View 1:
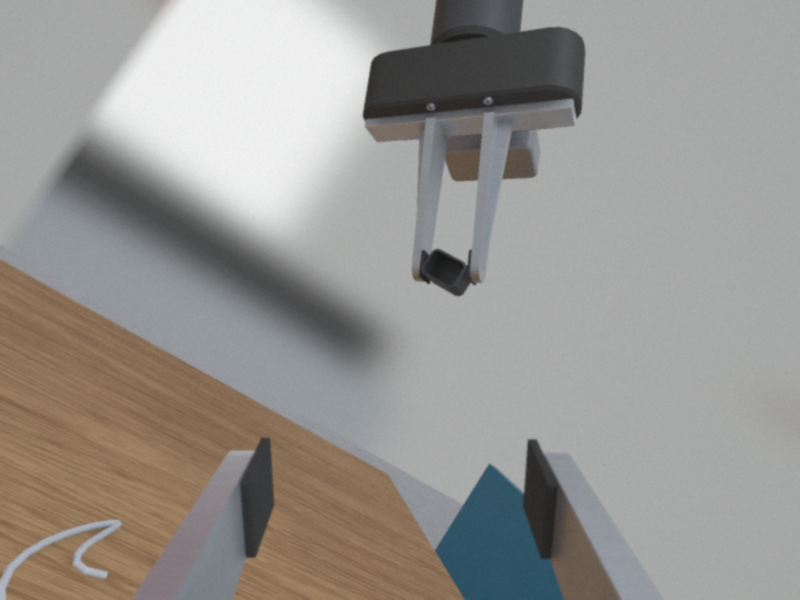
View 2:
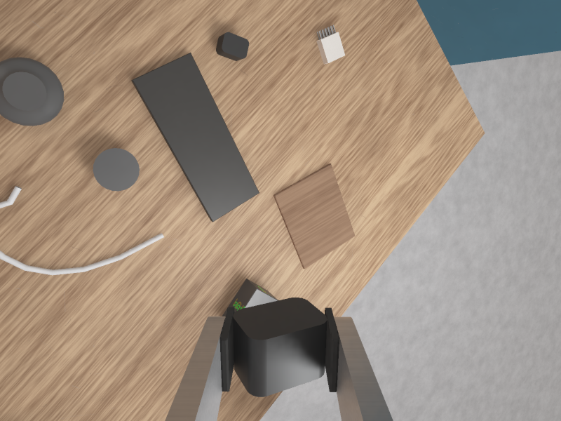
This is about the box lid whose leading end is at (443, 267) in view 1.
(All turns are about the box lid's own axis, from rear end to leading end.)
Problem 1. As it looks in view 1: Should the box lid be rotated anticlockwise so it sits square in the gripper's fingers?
yes

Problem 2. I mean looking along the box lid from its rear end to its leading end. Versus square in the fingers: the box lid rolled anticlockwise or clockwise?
anticlockwise

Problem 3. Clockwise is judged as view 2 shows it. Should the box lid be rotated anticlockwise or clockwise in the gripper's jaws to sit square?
clockwise
